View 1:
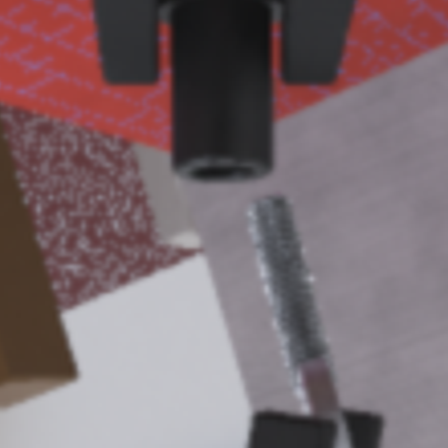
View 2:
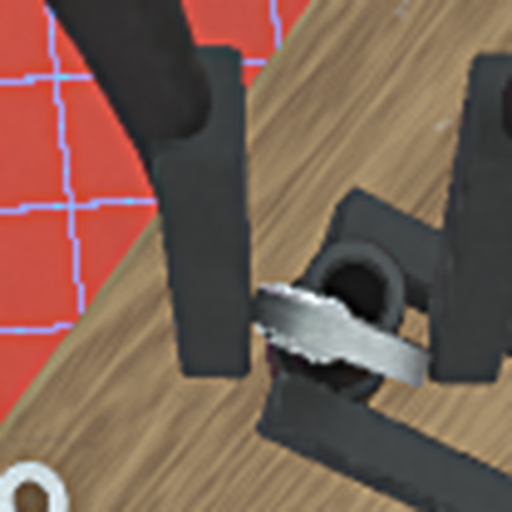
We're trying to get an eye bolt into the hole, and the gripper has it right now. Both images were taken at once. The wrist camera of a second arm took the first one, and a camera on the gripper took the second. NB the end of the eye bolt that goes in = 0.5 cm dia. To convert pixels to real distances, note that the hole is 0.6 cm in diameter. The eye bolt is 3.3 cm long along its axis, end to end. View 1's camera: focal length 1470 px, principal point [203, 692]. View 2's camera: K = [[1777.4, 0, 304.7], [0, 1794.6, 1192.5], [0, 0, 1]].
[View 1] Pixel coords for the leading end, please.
[267, 205]

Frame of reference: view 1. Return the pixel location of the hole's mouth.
[223, 173]

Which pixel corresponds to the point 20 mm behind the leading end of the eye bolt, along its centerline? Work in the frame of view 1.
[314, 382]

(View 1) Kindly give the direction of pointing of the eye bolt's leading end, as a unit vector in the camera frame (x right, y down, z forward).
[-0.24, -0.96, 0.11]

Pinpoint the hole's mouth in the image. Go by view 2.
[354, 295]

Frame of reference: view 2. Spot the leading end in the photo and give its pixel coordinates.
[275, 313]

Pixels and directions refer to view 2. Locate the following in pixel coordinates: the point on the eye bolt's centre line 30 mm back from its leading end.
[353, 340]

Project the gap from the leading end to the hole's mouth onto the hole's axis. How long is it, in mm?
1.8 mm

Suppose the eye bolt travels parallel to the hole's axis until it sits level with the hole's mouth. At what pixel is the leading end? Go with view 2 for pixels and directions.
[274, 318]

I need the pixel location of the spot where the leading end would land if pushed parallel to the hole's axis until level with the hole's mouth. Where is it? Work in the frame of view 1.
[267, 187]

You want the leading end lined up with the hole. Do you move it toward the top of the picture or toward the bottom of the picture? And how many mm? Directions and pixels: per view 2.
up, 2.2 mm

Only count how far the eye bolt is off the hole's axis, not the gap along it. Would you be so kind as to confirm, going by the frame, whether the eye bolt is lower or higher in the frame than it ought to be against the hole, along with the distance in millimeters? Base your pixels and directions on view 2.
Lower, 2.2 mm

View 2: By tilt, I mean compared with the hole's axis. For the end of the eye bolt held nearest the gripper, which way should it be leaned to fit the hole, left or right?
left

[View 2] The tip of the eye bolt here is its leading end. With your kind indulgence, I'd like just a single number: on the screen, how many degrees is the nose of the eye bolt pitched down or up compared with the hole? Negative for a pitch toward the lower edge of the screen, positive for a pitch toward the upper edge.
+17°

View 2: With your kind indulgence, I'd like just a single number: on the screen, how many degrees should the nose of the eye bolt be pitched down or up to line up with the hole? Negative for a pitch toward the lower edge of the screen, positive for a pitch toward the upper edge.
-17°
